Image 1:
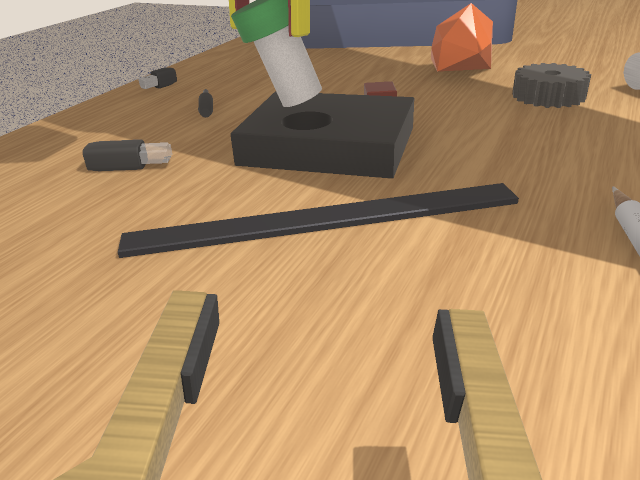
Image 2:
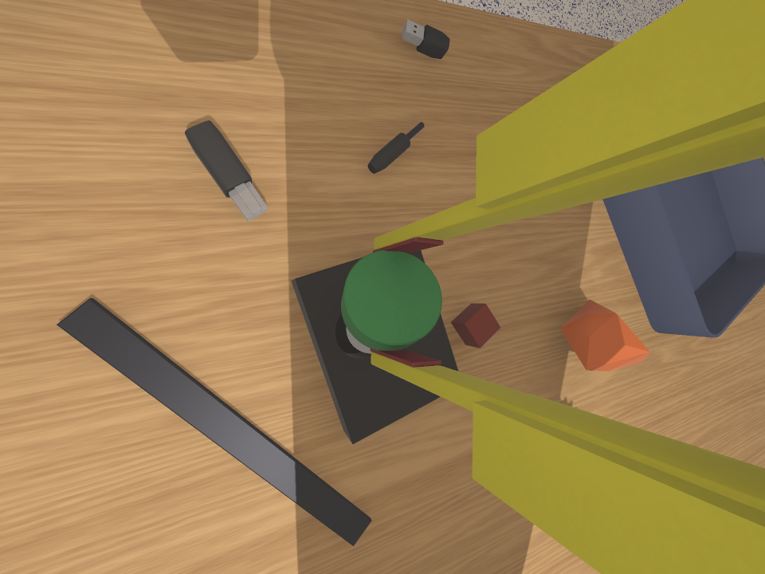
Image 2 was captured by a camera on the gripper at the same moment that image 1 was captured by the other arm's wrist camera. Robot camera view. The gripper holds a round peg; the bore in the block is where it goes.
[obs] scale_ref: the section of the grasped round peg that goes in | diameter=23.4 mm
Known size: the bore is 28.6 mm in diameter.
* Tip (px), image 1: (302, 96)
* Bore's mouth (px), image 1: (306, 120)
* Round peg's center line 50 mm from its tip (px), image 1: (262, 6)
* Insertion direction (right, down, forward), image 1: [0.05, 0.84, 0.54]
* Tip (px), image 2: (370, 328)
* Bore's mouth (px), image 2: (362, 330)
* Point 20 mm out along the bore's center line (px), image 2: (375, 334)
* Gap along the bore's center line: 13.2 mm
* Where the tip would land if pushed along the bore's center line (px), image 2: (362, 326)
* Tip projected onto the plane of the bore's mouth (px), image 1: (303, 119)

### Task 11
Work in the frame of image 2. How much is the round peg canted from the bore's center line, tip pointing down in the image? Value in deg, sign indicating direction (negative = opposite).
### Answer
14

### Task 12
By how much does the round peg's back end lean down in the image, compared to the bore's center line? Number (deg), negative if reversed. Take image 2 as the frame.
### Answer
-14

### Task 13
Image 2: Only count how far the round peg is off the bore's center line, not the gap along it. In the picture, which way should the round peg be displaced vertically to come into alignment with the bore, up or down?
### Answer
Down

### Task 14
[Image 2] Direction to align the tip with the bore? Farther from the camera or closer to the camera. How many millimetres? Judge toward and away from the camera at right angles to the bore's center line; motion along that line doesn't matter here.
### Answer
Farther, 0.7 mm

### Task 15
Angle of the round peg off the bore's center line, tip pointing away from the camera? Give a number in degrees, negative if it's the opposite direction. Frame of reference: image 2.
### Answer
15

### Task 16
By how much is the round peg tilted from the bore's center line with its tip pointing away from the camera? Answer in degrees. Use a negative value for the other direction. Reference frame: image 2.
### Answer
15
